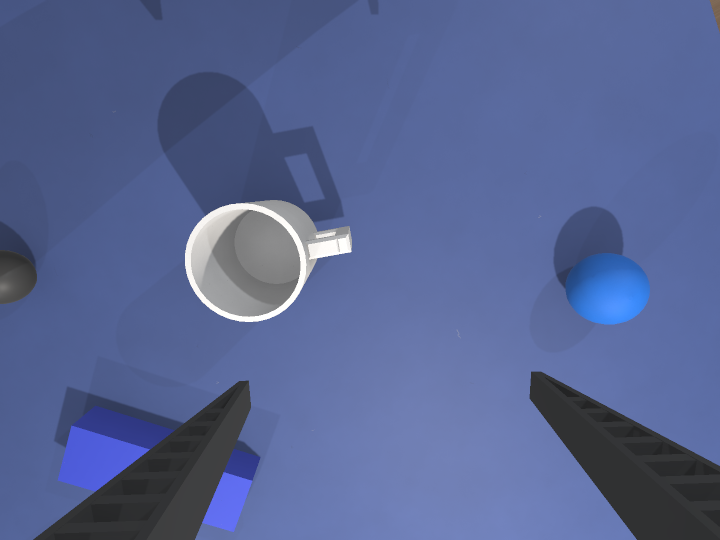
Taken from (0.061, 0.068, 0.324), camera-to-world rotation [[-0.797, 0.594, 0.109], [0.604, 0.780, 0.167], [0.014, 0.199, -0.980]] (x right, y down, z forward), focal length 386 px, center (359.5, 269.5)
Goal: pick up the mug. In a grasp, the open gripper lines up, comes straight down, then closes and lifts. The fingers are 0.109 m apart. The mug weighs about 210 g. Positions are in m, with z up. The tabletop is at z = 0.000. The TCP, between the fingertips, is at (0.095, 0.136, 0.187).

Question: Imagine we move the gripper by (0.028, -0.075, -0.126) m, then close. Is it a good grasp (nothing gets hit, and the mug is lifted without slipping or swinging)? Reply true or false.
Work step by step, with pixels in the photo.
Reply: Open fingertips: (194, 242) and (354, 237)
Their height above the table: 0.061 m
Way in: clear.
The fingers overlap it by 0.031 m from their tips.
Width at the pads: 0.100 m
Once gripped, the pads press on it about 5° from head-on.
Weight: about 210 g
Center of mass: (273, 250), 0.020 m horizontally from the middle of where it's gripped
The pads can hold that.
Answer: true

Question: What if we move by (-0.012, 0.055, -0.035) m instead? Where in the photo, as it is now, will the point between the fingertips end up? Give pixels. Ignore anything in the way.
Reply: (469, 421)

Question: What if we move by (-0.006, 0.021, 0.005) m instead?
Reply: (435, 426)
